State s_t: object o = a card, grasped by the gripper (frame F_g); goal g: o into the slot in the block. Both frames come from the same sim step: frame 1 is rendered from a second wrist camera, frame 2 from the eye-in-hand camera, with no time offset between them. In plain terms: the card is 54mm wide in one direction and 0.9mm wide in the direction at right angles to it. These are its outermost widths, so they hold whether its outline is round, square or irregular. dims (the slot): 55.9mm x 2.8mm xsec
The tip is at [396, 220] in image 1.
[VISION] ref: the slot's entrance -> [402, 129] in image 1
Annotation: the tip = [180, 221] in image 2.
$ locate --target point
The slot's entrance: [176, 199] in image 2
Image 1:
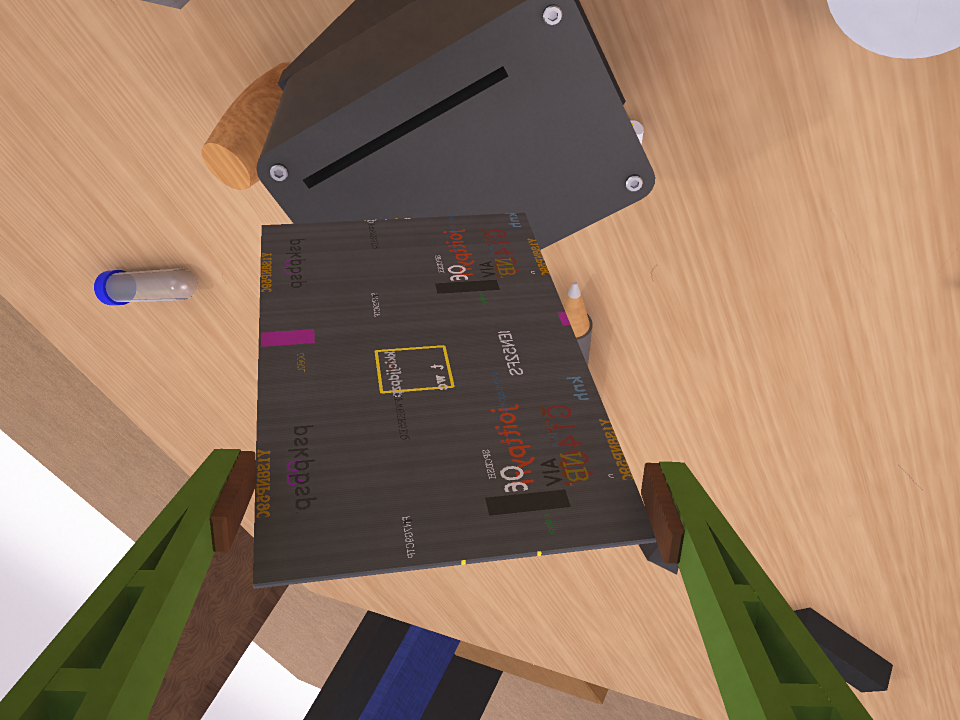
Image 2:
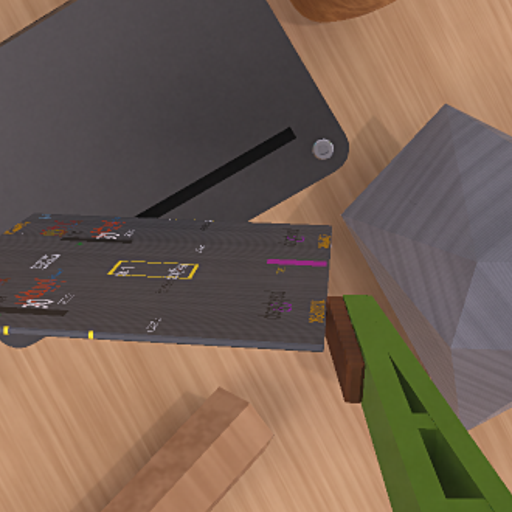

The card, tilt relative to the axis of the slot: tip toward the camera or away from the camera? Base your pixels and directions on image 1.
toward
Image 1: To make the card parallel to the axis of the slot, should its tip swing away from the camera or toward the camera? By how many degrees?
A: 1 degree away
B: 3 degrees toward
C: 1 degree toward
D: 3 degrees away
D
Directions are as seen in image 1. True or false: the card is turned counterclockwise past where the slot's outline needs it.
False
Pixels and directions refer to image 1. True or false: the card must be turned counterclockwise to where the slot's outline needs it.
True
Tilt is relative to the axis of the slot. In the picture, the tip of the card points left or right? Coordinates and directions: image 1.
left
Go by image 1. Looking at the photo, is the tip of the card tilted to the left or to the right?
To the left.
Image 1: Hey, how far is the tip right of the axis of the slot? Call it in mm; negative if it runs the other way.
-0.3
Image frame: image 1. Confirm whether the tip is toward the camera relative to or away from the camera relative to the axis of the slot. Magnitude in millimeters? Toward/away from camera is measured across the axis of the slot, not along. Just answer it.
away, 4.0 mm
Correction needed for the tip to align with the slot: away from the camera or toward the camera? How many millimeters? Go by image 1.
toward, 4.0 mm
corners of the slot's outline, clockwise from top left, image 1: [302, 179], [503, 65], [508, 76], [308, 188]
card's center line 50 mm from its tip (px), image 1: [427, 381]
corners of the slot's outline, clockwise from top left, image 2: [59, 260], [289, 126], [296, 137], [66, 271]
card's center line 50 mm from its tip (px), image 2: [137, 275]
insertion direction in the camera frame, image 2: [0.06, -0.14, 0.99]
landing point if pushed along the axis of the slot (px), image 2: [179, 180]
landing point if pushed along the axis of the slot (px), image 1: [400, 145]
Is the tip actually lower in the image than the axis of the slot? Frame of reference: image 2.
no
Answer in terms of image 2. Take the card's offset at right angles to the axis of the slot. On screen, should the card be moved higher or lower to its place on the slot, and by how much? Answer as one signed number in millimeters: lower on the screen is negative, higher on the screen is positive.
-4.0 mm
